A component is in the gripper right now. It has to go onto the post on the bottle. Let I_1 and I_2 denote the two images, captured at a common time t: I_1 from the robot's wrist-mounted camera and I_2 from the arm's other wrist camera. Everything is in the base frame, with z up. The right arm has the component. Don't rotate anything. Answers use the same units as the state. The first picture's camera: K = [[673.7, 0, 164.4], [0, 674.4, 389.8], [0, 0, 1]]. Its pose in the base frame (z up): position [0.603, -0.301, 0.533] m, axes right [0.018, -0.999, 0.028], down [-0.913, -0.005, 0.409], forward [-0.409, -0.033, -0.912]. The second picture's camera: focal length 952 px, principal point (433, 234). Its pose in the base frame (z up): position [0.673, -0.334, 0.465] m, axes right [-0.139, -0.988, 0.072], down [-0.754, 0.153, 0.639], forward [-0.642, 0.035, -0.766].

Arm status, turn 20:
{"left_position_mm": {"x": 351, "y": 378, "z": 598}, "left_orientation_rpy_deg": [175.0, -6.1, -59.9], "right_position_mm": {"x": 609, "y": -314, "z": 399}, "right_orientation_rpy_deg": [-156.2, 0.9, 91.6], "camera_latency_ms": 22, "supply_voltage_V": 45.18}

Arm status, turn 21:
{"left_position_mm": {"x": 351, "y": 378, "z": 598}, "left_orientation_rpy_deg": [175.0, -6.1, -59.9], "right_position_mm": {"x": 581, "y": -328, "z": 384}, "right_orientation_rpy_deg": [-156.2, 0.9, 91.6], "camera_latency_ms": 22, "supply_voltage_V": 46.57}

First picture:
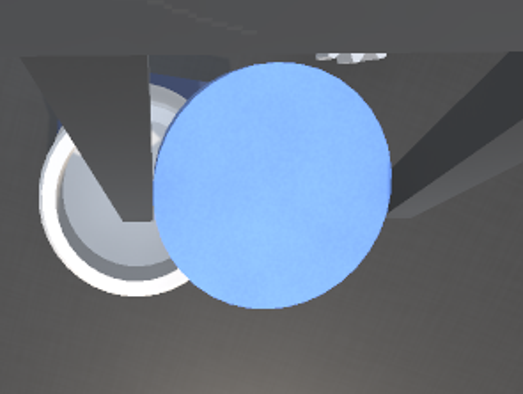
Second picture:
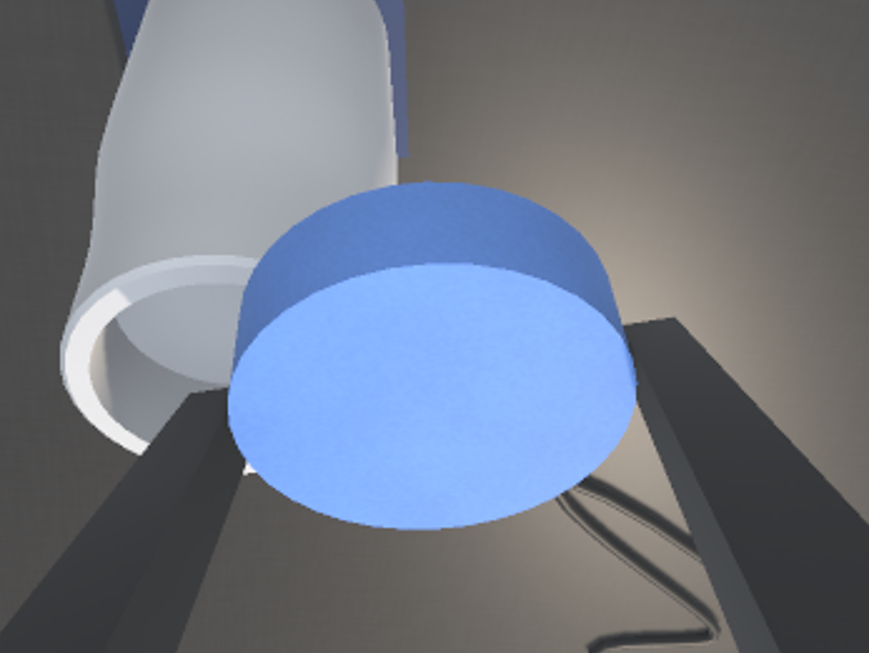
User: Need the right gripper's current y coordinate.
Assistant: -328 mm

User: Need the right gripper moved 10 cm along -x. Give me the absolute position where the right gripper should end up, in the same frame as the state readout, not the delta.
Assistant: {"x": 481, "y": -328, "z": 384}

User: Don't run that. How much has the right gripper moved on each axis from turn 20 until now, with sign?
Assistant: {"x": -28, "y": -14, "z": -15}
